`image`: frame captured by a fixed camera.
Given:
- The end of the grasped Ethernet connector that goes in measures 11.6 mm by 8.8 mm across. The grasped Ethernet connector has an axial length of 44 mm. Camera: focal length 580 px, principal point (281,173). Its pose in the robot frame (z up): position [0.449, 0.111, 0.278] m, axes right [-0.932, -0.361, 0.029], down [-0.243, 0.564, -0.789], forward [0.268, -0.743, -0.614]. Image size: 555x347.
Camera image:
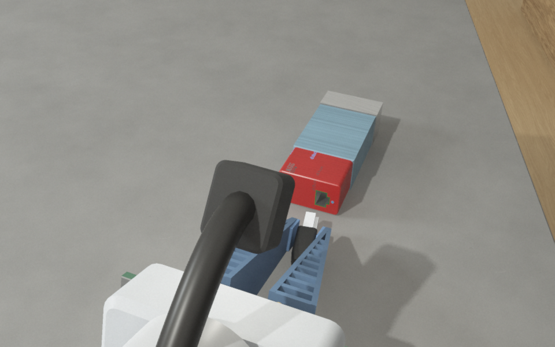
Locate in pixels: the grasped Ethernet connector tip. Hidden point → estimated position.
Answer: (310,218)
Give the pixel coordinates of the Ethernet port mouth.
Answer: (320,198)
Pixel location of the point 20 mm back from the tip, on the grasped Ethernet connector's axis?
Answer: (305,238)
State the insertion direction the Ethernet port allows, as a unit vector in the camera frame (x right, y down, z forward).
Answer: [0.36, -0.56, 0.74]
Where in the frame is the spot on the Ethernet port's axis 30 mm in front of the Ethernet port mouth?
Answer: (307,225)
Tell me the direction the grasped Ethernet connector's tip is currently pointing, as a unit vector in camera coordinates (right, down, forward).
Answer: [0.19, -0.61, 0.77]
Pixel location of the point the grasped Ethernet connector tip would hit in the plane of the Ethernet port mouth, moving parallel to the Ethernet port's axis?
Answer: (320,198)
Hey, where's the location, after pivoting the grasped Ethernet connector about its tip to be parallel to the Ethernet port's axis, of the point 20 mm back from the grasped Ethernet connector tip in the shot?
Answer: (300,237)
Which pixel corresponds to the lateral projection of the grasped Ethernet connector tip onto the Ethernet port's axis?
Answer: (310,218)
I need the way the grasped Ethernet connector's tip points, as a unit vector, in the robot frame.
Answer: [0.18, -0.98, 0.01]
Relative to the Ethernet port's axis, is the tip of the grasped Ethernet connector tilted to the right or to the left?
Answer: left
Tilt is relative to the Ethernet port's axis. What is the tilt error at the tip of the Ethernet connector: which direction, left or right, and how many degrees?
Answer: Left, 10°
